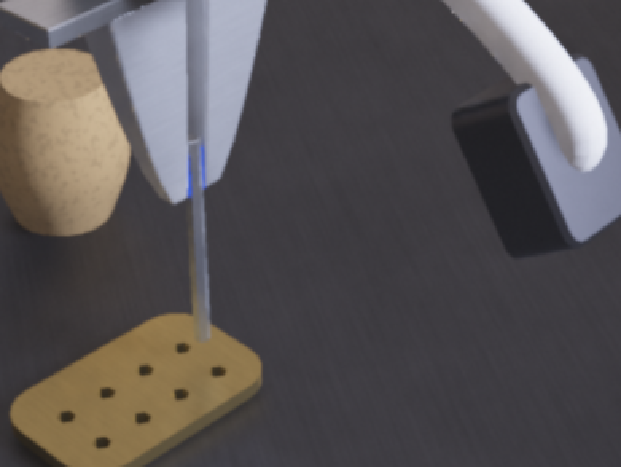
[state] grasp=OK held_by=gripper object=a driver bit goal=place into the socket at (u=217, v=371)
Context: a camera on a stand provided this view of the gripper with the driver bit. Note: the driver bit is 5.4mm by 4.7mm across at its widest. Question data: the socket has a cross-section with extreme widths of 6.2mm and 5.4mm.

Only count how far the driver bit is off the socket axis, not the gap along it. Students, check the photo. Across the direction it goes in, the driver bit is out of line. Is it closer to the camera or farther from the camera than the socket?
Farther
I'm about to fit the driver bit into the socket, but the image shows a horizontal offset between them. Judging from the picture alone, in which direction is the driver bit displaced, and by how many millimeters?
Left, 4.7 mm.
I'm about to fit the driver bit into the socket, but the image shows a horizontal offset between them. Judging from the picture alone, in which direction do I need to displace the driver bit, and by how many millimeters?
Right, 4.7 mm.
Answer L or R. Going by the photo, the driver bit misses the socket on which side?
L
